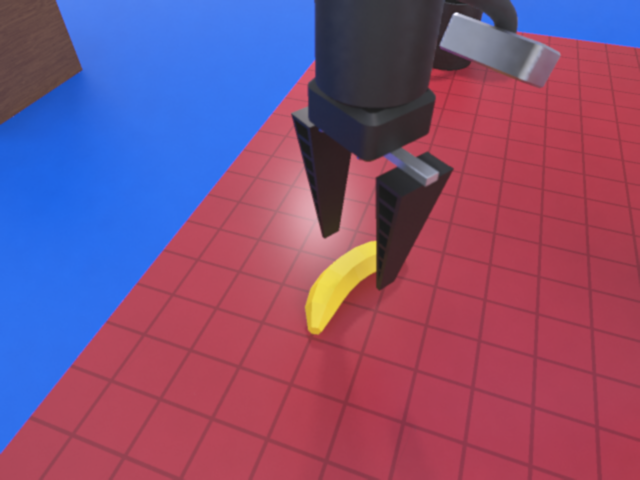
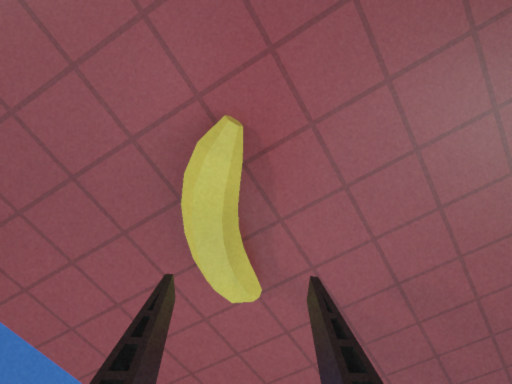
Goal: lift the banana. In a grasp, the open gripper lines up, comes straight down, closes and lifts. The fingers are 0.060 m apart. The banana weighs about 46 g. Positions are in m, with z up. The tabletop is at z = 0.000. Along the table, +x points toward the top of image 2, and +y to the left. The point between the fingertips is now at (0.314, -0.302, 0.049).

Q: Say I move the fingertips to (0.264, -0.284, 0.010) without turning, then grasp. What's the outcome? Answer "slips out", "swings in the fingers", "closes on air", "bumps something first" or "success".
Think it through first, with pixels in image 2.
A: Open fingertips: (165, 305) and (262, 306)
Their height above the table: 0.010 m
Way in: clear.
The fingers overlap it by 0.003 m from their tips.
They meet a corner or a slope.
That's too steep for friction to hold.
Answer: slips out

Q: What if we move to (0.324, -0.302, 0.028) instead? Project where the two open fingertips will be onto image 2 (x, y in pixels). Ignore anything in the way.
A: (181, 241) and (302, 243)

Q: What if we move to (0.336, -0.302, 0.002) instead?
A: (187, 194) and (297, 197)

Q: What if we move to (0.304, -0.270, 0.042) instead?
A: (111, 292) and (236, 294)

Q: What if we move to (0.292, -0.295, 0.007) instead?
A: (180, 265) and (281, 267)
